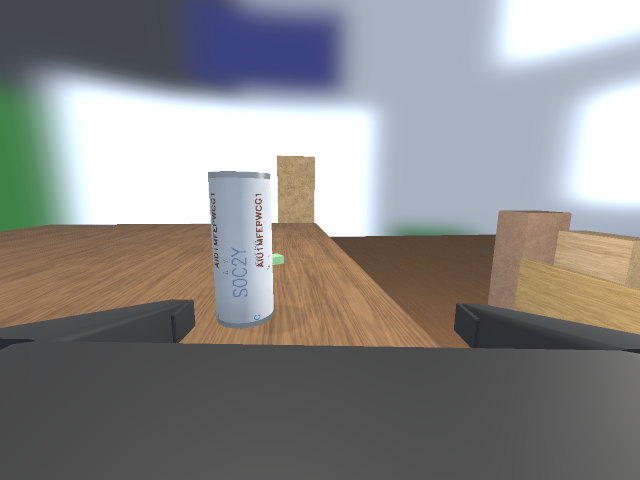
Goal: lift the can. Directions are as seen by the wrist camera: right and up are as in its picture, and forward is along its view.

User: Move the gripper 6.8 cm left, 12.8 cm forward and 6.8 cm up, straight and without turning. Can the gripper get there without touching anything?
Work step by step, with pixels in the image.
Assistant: Path of the gripper's tip: (323, 314) to (245, 199)
Height above the table: 6.7 cm to 11.1 cm
Nothing is in the way.
Answer: Yes

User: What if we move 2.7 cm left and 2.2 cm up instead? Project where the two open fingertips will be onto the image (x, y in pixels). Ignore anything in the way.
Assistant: (132, 261) and (391, 264)

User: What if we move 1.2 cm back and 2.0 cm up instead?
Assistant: (180, 269) and (470, 272)

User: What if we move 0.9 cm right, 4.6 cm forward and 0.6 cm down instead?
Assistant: (245, 302) and (431, 304)

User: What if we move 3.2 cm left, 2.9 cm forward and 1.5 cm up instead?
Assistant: (160, 270) and (367, 273)

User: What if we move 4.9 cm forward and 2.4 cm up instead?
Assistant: (231, 251) and (414, 253)
